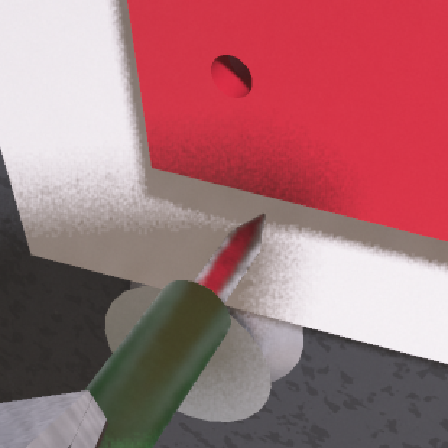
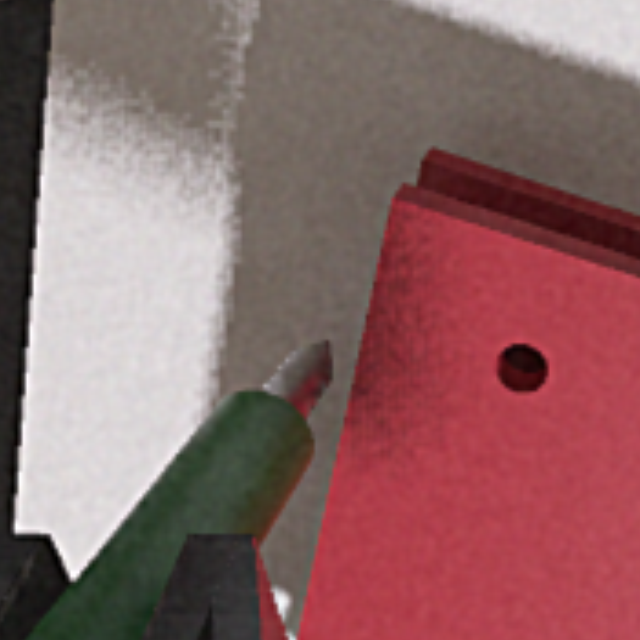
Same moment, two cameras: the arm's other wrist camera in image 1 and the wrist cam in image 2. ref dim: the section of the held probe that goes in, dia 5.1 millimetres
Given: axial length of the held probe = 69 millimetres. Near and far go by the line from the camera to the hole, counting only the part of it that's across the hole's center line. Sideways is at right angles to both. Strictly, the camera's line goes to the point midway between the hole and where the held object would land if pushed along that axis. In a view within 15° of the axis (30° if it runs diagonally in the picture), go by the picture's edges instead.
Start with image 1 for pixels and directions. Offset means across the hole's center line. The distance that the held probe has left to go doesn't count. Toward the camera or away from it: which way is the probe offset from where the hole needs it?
Away
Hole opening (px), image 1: (231, 76)
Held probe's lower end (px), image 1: (263, 215)
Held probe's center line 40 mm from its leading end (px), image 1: (139, 390)
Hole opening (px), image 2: (521, 368)
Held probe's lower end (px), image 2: (327, 343)
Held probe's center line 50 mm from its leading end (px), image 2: (157, 587)
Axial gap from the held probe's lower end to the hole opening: 0.2 mm
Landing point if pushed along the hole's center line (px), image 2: (328, 342)
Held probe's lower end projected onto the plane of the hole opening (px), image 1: (264, 215)
